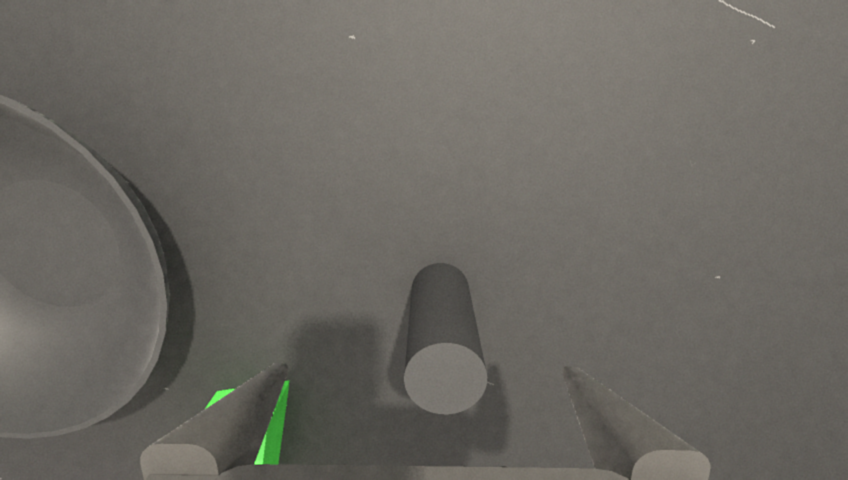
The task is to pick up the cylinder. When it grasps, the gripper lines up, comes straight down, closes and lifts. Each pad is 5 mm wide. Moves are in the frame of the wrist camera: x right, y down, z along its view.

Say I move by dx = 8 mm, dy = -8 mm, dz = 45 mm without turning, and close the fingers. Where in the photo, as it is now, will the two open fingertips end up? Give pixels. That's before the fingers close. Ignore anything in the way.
(335, 322) and (550, 325)

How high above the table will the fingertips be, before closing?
58 mm

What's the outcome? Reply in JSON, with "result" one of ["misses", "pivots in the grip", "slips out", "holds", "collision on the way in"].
{"result": "holds"}

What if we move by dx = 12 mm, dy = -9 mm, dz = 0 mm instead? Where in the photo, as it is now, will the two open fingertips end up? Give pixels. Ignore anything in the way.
(322, 342) and (596, 346)

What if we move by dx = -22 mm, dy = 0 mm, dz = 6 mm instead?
(234, 363) and (498, 366)

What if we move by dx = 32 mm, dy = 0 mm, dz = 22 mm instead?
(385, 353) and (627, 356)

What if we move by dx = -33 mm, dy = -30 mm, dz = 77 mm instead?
(268, 269) and (453, 271)
